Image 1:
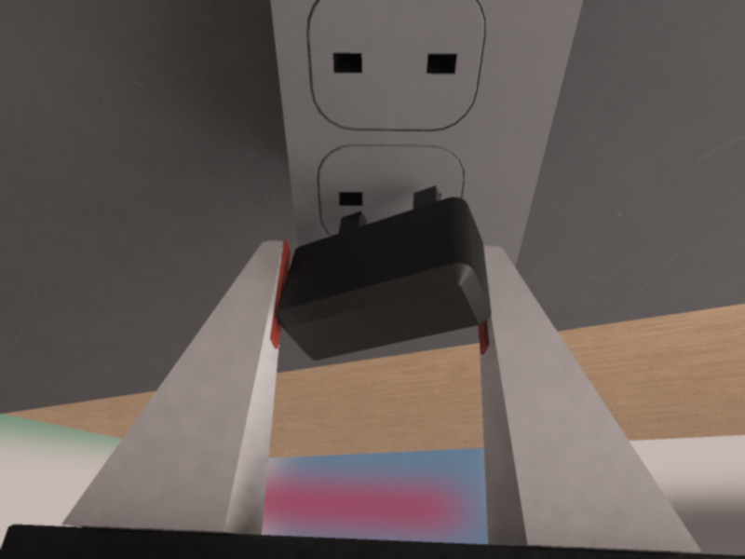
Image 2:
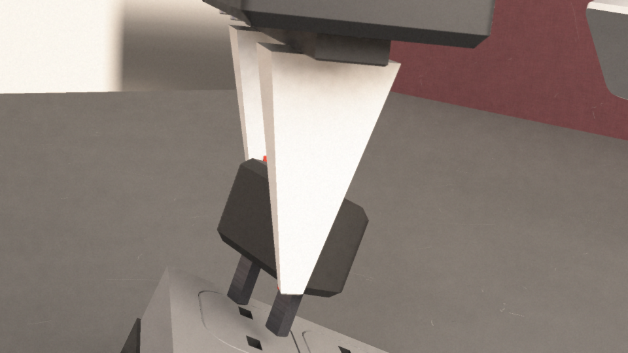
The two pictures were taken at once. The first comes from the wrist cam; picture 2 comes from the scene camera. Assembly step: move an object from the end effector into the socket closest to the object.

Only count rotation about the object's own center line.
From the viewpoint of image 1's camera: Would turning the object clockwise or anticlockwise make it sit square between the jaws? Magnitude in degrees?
26 degrees clockwise
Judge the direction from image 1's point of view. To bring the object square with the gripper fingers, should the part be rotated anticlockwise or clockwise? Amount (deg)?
26 degrees clockwise
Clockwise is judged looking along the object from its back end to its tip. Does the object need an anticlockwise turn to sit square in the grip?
No
